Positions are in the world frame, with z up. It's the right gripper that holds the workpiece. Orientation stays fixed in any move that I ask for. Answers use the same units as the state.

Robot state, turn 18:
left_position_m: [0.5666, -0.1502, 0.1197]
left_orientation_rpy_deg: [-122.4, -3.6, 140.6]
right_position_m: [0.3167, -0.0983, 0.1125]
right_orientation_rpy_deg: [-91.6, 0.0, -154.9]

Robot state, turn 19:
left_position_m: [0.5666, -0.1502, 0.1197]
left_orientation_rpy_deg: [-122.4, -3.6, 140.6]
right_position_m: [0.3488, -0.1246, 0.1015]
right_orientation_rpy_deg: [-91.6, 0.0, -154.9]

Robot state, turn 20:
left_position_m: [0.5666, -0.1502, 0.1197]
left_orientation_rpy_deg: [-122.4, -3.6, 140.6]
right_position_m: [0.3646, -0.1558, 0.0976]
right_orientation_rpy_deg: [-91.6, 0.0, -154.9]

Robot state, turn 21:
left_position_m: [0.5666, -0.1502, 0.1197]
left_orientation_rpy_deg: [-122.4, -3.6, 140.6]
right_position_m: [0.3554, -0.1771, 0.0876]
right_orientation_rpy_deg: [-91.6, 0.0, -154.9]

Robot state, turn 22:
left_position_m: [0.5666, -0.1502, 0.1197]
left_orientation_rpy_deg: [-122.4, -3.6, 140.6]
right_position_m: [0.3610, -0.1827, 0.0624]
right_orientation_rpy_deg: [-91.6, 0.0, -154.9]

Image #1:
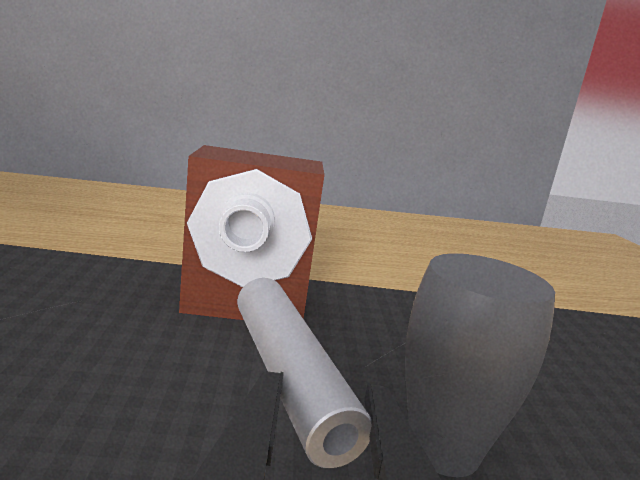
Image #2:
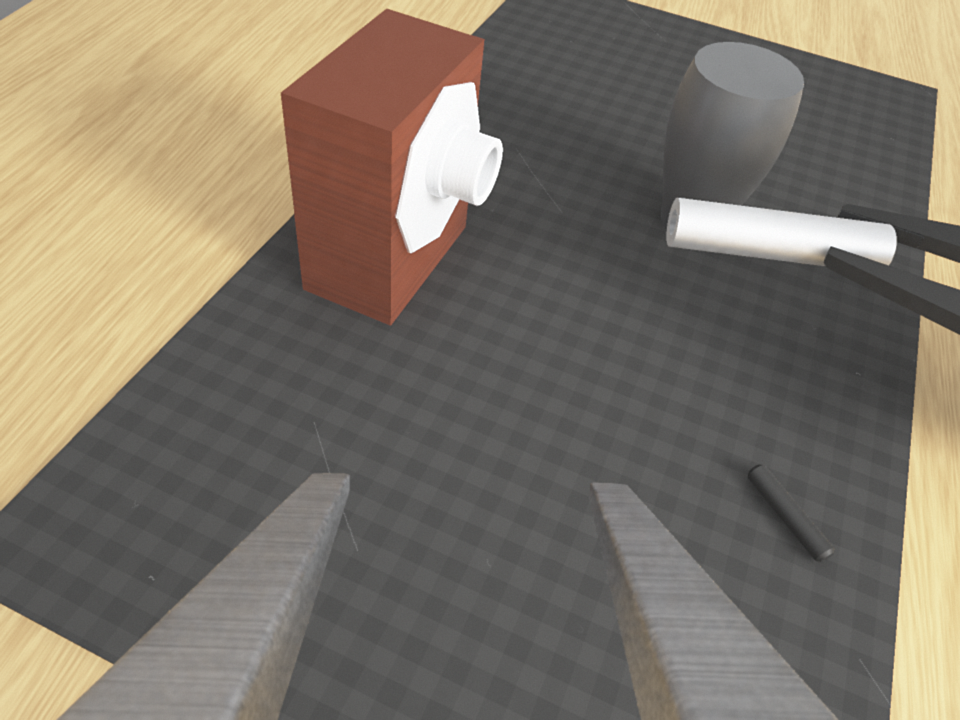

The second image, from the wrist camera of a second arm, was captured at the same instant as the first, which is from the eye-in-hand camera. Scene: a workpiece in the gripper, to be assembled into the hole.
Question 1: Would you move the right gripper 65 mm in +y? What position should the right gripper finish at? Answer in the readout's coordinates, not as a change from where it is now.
[0.3610, -0.1177, 0.0624]
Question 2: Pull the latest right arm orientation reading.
[-91.6, 0.0, -154.9]
